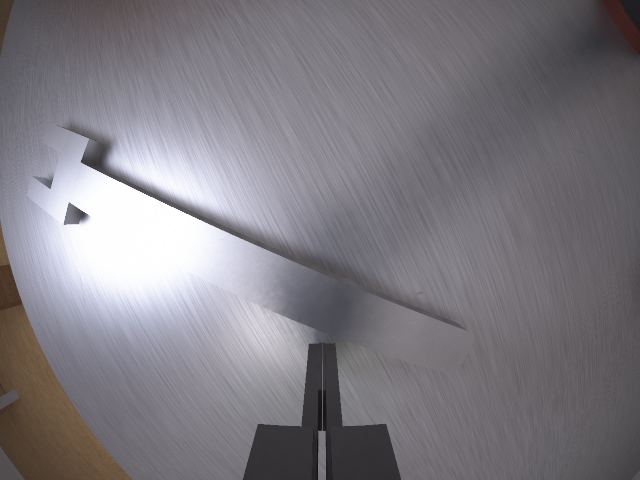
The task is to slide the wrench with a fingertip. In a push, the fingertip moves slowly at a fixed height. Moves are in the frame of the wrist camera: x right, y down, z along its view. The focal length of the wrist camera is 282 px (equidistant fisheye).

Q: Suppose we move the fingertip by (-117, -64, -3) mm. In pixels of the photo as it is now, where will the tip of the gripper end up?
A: (93, 218)

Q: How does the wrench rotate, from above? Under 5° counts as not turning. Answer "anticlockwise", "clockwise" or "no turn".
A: no turn

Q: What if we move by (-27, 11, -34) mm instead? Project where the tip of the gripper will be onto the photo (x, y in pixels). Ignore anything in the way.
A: (245, 426)
